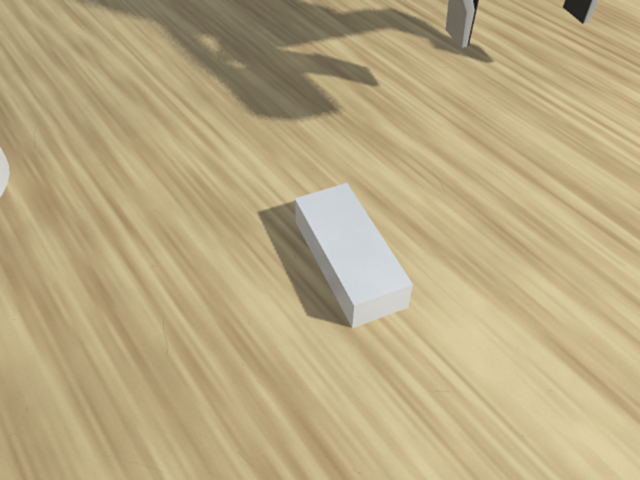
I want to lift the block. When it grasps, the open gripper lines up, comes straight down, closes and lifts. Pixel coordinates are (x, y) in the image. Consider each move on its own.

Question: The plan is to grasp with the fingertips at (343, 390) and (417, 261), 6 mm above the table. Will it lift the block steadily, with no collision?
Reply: No

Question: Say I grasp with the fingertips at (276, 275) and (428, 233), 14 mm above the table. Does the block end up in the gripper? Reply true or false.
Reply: true

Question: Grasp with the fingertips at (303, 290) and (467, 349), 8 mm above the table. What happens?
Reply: It slips out as the fingers close.

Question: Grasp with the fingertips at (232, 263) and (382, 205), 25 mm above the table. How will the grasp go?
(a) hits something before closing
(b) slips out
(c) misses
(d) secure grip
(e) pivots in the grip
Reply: c

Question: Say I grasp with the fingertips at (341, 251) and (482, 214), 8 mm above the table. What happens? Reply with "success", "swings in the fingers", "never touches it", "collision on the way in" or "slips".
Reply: collision on the way in

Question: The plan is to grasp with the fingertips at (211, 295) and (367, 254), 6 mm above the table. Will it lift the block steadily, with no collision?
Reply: No
